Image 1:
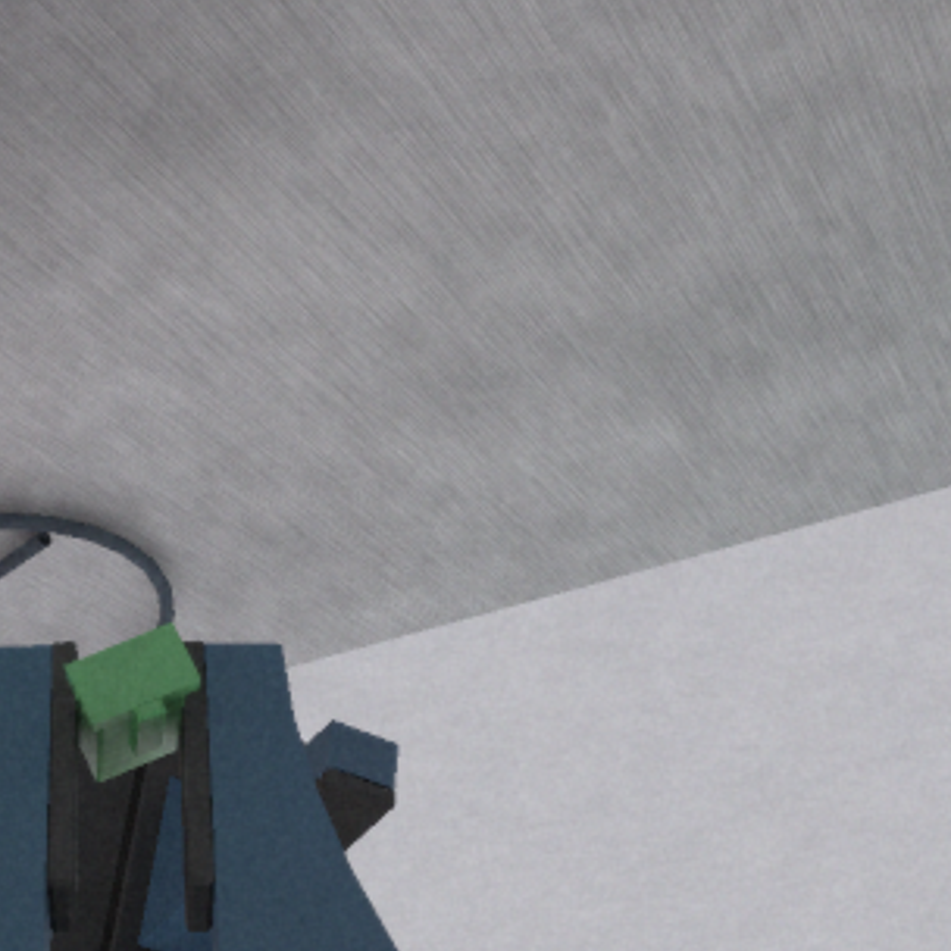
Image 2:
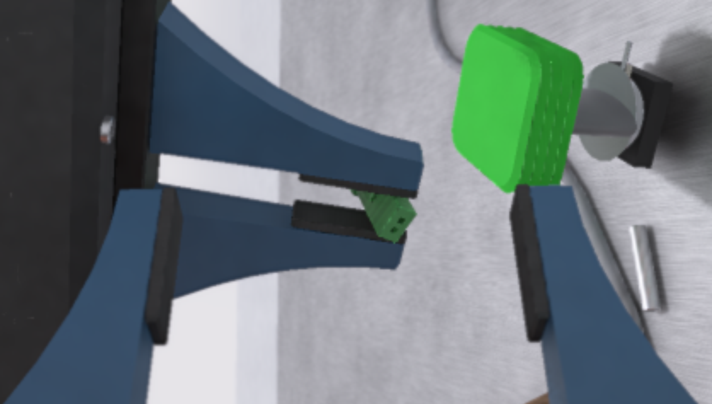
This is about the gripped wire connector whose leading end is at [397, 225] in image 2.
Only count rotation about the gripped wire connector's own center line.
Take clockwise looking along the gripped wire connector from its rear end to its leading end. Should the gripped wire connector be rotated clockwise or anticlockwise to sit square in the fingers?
clockwise
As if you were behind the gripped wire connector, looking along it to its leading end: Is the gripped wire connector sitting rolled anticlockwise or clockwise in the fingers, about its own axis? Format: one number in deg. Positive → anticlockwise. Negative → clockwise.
24
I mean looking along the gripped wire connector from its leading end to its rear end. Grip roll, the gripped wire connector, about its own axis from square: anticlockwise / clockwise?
clockwise
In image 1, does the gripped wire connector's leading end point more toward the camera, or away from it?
away
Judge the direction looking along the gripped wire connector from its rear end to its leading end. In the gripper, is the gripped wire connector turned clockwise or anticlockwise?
anticlockwise
